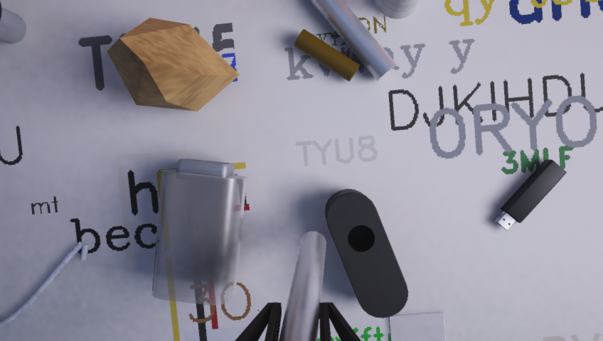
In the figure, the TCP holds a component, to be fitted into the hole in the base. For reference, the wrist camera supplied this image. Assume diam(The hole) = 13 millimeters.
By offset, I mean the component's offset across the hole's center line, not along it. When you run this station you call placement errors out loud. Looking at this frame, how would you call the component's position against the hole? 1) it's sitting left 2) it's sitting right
1
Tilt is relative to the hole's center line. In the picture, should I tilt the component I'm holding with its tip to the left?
Yes
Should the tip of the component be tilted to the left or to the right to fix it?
The tip should be tilted to the left.
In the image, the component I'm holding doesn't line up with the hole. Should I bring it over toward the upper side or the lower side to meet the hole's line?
upper
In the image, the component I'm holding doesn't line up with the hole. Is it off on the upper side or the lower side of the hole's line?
lower
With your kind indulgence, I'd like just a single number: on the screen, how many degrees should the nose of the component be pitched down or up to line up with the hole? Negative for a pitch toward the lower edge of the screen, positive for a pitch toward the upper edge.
-19°
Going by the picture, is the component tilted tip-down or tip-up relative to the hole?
tip-up
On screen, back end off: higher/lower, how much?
Lower, 19°
